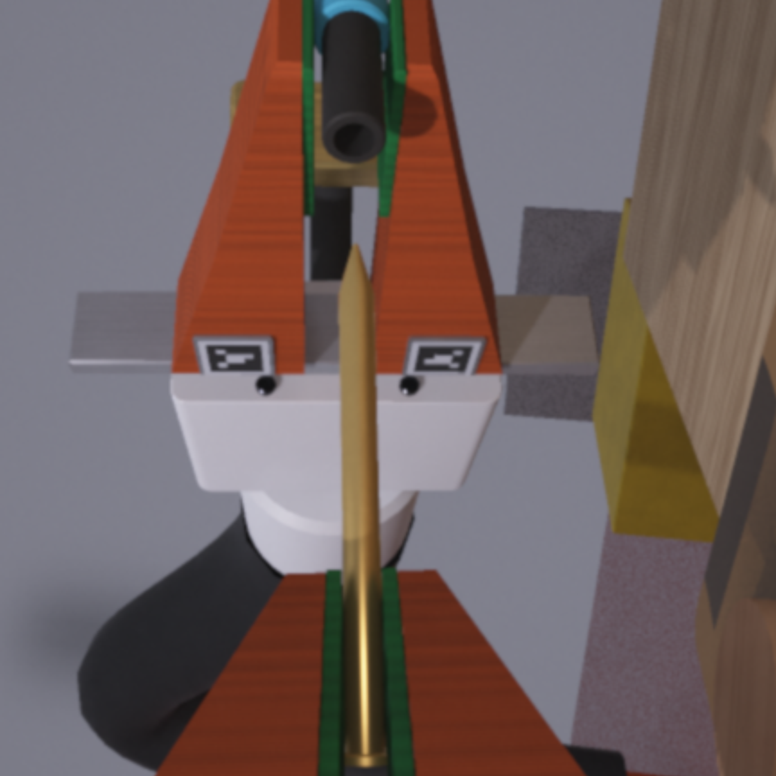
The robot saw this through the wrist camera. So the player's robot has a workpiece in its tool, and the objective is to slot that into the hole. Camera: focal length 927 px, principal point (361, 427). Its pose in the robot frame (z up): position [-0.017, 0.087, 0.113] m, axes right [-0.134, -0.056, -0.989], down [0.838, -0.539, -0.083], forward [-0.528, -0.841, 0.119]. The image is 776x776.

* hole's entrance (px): (354, 140)
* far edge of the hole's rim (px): (354, 156)
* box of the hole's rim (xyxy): [333, 123, 375, 156]
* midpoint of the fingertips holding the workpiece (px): (362, 625)
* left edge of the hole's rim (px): (333, 140)
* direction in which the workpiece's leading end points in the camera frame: [-0.02, -0.97, 0.23]
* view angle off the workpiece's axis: 65°
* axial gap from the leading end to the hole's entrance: 17.9 mm
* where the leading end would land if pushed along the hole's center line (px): (353, 154)
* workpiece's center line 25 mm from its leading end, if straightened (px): (359, 395)
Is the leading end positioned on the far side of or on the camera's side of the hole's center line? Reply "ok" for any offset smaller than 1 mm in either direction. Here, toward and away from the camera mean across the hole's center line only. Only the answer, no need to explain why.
far side
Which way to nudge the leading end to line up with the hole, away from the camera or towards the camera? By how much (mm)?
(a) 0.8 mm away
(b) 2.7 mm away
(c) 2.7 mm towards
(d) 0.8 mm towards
c
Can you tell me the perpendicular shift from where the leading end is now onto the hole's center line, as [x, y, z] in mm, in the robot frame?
[0.0, 2.7, -0.3]
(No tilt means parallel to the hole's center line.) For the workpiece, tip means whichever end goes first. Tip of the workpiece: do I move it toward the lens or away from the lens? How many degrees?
Away from the lens, 19°
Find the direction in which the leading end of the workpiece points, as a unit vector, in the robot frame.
[-0.94, 0.33, 0.13]
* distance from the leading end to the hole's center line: 2.7 mm
